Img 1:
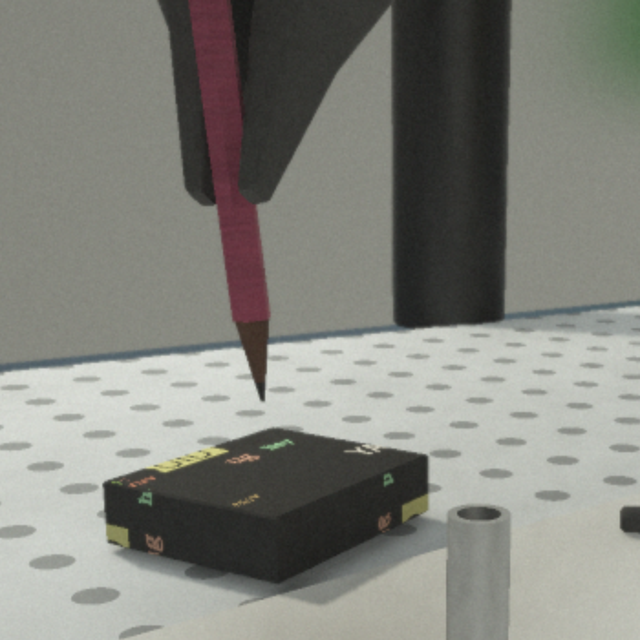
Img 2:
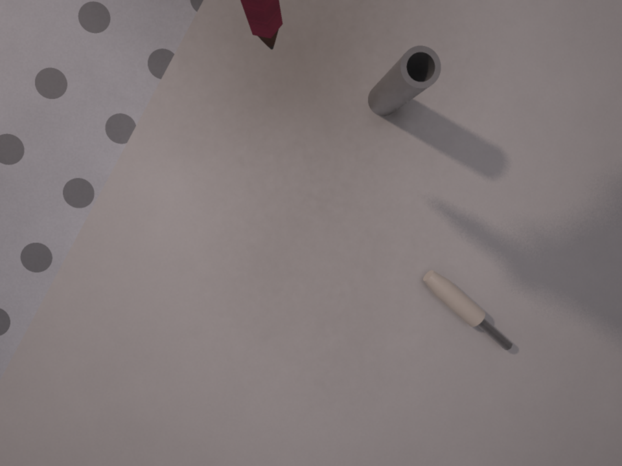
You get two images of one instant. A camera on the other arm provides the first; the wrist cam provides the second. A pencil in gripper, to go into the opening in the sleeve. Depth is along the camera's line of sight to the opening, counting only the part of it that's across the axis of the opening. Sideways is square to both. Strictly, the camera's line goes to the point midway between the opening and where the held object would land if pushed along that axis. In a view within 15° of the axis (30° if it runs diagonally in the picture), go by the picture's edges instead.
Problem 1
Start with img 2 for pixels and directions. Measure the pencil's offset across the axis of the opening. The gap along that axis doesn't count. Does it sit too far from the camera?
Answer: No.
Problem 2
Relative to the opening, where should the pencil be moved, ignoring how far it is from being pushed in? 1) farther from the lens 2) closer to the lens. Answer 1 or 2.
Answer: 1
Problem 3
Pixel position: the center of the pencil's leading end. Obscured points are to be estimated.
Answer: [271, 48]
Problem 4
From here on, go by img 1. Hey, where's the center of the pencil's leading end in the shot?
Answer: [262, 401]
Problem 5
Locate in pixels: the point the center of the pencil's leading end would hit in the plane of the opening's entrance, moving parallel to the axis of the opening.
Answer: [266, 490]
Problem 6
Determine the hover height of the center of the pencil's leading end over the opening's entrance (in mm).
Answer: 17.5 mm
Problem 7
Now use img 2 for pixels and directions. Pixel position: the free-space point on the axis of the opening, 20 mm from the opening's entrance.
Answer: [450, 40]
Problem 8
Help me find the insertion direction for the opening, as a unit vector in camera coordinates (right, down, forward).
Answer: [-0.10, -0.07, 0.99]
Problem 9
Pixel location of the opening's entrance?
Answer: [420, 67]
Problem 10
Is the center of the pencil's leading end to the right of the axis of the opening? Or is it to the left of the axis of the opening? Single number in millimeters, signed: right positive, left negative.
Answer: -35.2
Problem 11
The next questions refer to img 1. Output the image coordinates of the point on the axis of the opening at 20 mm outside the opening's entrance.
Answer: [480, 409]
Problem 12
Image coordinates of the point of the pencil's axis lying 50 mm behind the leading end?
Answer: [226, 126]
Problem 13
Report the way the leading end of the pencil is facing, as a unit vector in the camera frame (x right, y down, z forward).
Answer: [0.06, 0.96, 0.28]
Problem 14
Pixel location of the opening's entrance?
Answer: [479, 513]
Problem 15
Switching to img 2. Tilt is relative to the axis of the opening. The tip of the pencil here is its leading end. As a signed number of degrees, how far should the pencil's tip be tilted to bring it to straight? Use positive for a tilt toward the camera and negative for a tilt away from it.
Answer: +3°
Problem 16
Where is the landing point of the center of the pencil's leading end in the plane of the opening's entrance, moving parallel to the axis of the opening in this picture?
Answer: [271, 70]
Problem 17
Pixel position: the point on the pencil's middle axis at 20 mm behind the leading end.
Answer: [262, 10]
